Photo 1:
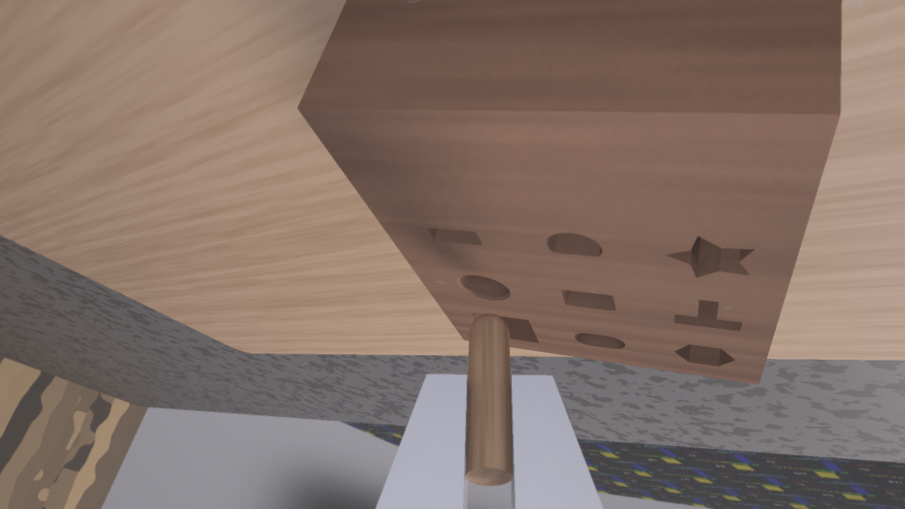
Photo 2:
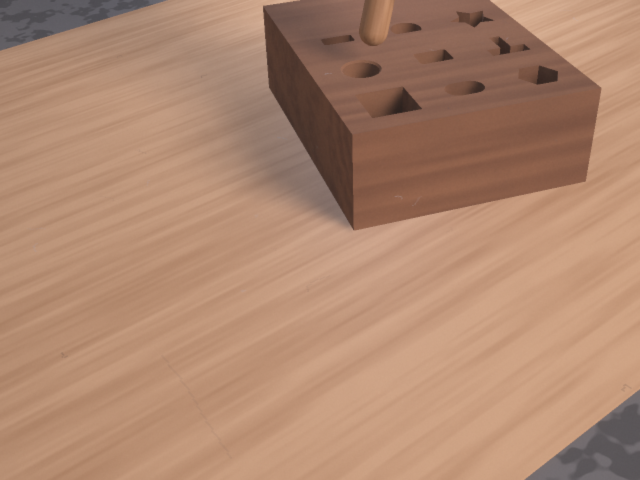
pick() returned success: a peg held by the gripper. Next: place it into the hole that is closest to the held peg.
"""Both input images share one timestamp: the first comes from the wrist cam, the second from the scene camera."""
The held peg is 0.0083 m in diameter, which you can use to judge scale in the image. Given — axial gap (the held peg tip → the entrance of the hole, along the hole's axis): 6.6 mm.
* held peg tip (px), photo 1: (489, 317)
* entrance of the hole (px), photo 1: (483, 288)
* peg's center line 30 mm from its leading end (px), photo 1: (489, 454)
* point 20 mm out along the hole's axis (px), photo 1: (460, 376)
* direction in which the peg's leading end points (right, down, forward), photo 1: [0.04, -0.76, 0.65]
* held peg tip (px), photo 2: (370, 45)
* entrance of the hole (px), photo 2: (361, 68)
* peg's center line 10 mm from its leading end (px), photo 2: (377, 10)
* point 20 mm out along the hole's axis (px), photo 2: (360, 2)
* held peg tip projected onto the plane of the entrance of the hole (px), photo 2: (370, 66)
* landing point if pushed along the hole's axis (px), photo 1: (496, 289)

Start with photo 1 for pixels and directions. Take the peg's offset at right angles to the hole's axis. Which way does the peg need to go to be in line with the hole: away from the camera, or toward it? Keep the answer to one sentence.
It needs to go away from the camera.

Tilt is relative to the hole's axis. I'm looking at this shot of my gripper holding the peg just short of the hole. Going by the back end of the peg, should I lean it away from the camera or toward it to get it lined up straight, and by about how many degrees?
Away from the camera, 15°

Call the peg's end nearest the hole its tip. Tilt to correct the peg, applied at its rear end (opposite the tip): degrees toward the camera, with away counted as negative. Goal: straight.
-15°

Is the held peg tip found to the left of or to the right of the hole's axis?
right

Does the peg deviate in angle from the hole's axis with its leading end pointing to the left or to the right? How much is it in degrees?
left, 12 deg

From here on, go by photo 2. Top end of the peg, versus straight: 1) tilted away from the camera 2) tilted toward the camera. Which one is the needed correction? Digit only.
2
